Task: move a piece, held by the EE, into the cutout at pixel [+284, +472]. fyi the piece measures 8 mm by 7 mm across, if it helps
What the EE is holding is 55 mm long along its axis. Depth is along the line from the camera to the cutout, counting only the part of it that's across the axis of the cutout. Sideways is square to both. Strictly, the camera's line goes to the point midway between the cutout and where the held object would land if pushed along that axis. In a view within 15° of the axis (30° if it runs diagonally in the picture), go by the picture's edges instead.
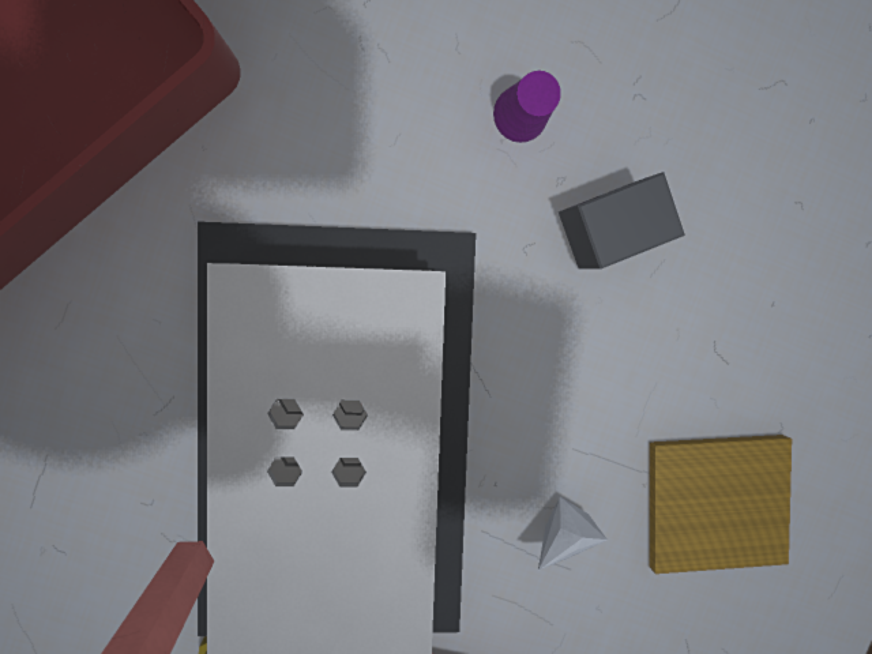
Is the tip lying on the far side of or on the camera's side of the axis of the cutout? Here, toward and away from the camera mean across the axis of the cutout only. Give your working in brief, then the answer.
Tip at [190, 561], cutout at [284, 472]
Gap along the axis ≈ 43.5 mm
Pushed straight in, it lands at [247, 475]
Its miss has a component of 20.0 px away from the camera
Scale that way ≈ 4.11 px/mm
Offset = 20.0 / 4.11 = 4.9 mm
Final answer: far side
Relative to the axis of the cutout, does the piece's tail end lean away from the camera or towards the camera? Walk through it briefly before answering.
Tip at [190, 561]
20 mm back along its center line: [157, 618]
If it were straight, that would be at [143, 631]
The difference has a component of 16.4 px towards the camera
At about 7.12 px/mm, that's 16.4 / 7.12 = 2.3 mm
Its tail end leans asin(2.3 / 20) = 7° that way, so its tip points away from the camera
Final answer: towards
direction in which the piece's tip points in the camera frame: [-0.17, -0.01, 0.99]
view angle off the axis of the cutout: 21°
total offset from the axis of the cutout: 8.7 mm
